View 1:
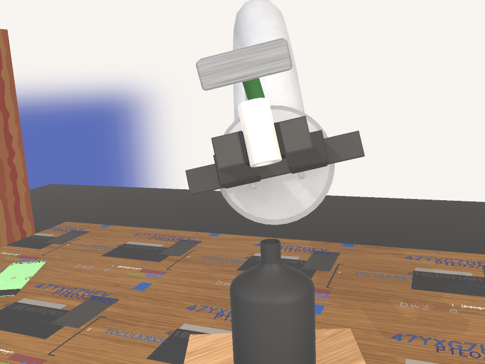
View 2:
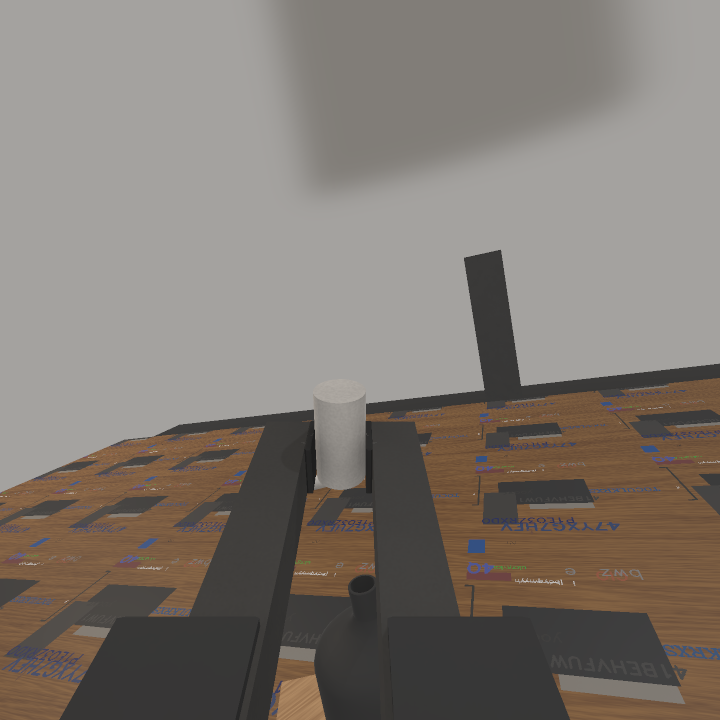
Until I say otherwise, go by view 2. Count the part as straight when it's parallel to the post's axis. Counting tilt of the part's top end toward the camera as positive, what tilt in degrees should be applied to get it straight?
-17°

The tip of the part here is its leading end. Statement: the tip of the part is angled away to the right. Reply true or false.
false

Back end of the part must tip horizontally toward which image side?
Left
